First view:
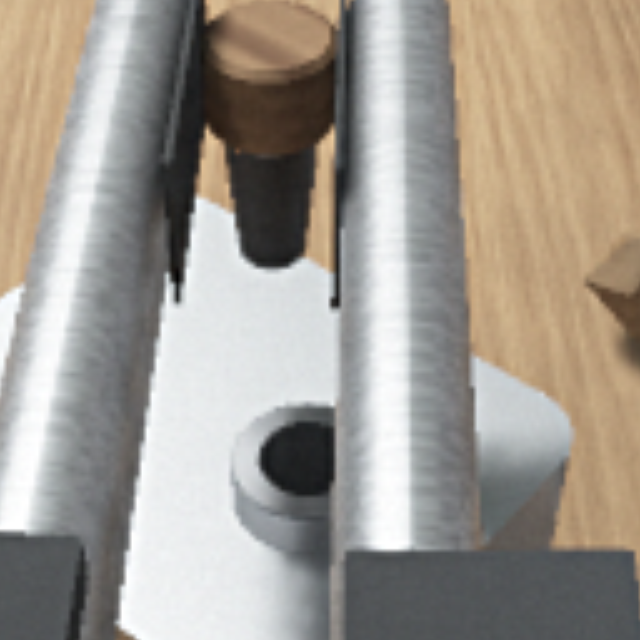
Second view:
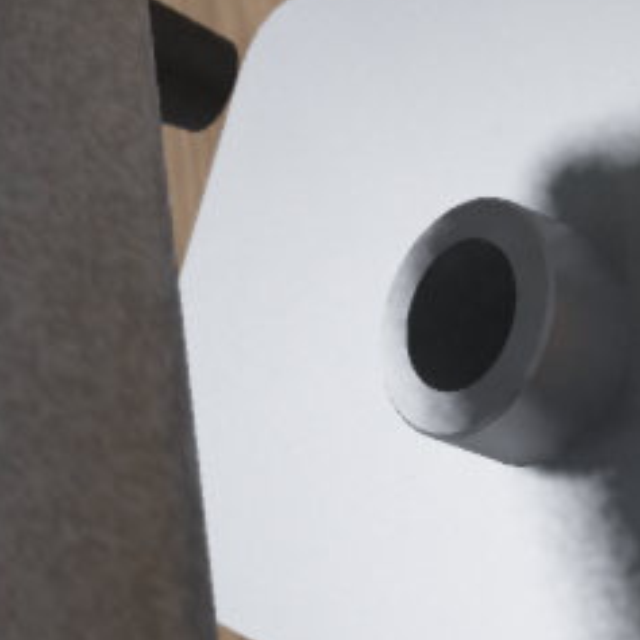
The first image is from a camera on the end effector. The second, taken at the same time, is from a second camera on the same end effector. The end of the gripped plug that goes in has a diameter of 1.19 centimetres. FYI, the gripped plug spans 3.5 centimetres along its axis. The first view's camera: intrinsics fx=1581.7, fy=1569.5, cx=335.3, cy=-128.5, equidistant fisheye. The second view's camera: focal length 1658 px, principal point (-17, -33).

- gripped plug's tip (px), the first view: (272, 246)
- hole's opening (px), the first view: (307, 458)
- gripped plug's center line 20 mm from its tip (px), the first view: (270, 132)
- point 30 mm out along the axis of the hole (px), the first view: (307, 301)
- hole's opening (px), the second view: (459, 314)
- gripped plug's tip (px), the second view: (208, 85)
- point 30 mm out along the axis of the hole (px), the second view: (152, 194)
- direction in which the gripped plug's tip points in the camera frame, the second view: [0.87, 0.37, 0.34]
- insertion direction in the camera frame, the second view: [0.87, 0.37, 0.34]
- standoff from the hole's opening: 18.3 mm
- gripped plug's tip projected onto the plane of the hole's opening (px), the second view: (370, 153)
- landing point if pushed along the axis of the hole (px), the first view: (274, 339)
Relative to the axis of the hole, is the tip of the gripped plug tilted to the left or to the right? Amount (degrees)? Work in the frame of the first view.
0°
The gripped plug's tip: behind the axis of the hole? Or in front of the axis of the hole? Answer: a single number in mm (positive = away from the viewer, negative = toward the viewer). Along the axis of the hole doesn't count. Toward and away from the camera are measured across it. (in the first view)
21.8
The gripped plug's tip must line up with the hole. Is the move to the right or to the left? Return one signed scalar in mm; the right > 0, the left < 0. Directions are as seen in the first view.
4.3
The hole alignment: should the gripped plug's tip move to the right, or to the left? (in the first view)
right
